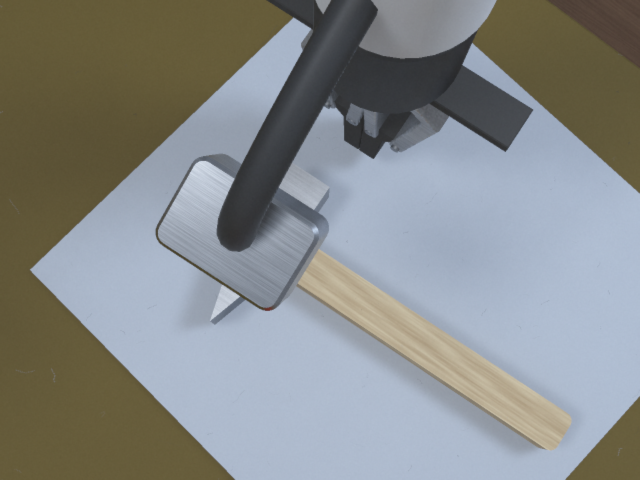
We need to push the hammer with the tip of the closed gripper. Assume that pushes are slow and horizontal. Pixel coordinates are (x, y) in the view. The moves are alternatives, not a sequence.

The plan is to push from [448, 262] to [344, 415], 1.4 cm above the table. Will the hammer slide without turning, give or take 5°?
No

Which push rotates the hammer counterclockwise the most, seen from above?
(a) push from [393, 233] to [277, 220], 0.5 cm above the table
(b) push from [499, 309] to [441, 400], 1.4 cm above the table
(a)

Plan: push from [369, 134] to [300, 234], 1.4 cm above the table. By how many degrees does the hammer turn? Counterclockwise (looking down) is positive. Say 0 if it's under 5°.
0

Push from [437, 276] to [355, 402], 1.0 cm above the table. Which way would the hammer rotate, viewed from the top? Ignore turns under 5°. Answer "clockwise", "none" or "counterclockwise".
clockwise
